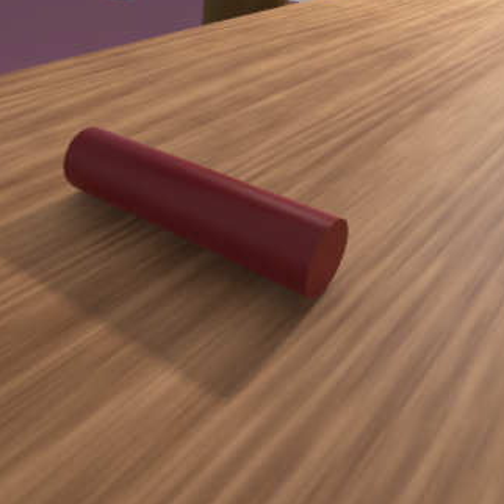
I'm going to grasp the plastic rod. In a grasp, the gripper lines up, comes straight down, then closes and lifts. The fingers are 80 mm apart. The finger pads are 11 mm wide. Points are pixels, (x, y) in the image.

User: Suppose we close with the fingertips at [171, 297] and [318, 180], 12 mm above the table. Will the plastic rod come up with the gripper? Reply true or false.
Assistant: true
